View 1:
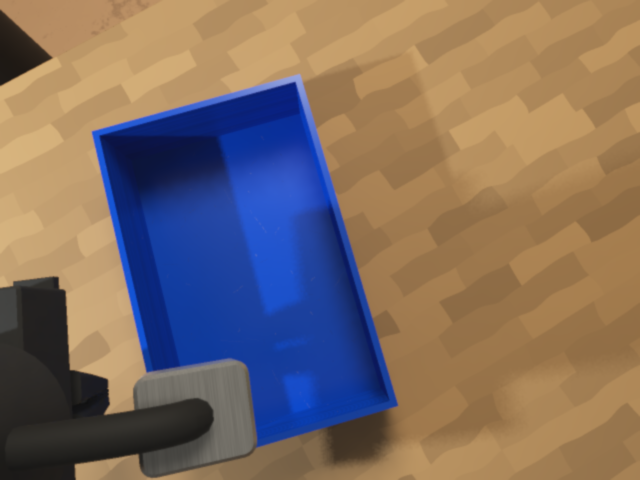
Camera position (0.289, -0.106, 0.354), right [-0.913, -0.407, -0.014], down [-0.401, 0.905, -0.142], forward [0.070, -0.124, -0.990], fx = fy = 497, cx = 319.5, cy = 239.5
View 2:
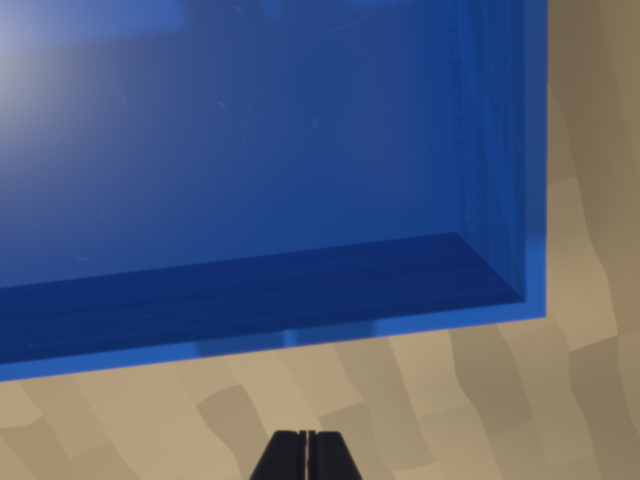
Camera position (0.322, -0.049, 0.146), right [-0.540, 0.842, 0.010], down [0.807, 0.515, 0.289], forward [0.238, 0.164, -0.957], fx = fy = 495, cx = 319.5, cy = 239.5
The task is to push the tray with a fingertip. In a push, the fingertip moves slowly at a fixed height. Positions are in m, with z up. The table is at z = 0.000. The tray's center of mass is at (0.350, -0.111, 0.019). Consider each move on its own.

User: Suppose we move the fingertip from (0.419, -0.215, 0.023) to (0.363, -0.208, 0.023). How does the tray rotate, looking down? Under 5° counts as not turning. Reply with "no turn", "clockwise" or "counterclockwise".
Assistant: clockwise

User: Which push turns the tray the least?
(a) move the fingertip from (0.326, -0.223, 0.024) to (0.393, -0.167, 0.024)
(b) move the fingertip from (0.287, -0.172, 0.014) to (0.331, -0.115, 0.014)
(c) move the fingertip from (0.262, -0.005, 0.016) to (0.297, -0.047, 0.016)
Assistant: (c)

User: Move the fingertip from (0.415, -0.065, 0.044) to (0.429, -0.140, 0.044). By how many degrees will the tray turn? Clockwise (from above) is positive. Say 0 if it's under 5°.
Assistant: 14

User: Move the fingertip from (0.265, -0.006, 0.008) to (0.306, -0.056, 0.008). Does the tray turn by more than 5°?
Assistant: No

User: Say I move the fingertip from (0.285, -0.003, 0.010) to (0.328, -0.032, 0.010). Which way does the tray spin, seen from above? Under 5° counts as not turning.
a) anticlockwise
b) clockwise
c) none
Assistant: b

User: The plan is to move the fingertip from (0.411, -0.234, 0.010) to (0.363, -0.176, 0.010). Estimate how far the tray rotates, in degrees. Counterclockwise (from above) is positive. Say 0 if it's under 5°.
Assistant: -10

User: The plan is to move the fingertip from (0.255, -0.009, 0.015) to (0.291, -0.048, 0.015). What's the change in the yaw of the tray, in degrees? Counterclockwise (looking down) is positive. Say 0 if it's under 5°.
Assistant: 0
